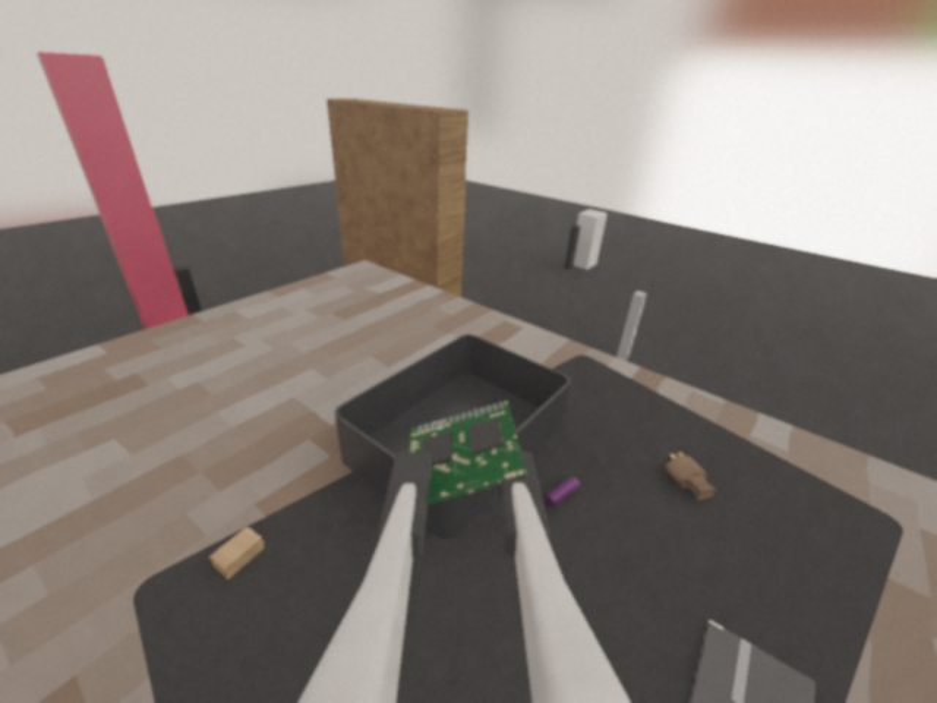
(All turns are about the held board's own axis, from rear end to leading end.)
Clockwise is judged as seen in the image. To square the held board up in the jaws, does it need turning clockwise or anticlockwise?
Clockwise
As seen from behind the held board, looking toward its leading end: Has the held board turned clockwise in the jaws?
No
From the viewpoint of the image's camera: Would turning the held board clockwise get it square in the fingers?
Yes
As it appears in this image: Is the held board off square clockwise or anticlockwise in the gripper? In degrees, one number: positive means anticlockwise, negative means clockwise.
17
